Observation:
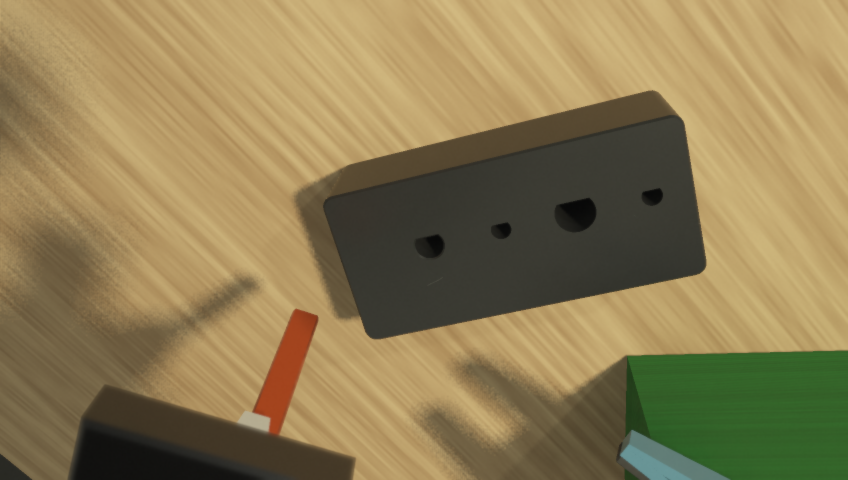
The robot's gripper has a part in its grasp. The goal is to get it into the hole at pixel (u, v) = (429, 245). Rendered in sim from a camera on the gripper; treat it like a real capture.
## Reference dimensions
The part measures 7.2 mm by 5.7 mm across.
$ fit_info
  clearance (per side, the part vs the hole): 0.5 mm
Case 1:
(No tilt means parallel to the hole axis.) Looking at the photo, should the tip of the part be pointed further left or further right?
It should be pointed further right.

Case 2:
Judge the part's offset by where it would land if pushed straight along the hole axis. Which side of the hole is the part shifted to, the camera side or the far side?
The far side, 18 mm.

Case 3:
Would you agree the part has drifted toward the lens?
No

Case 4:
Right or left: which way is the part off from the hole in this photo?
It's off to the left.

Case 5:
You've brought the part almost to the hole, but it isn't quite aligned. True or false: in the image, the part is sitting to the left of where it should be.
True

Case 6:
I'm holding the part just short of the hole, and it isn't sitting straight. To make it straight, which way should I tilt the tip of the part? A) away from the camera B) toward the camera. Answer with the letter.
A

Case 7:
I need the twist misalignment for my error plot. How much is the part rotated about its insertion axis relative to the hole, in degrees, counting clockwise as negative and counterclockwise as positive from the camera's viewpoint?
-35°

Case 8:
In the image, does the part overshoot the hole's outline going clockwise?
Yes.

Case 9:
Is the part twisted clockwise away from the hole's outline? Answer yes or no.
Yes
